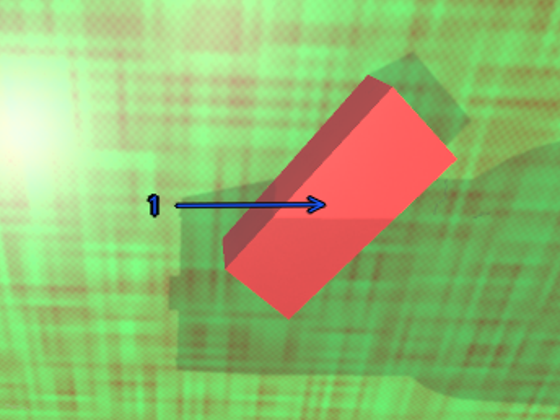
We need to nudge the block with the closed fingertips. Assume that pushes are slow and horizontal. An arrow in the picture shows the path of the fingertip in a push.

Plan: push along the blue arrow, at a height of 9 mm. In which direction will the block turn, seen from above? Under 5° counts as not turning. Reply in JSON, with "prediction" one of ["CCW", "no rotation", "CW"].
{"prediction": "CCW"}
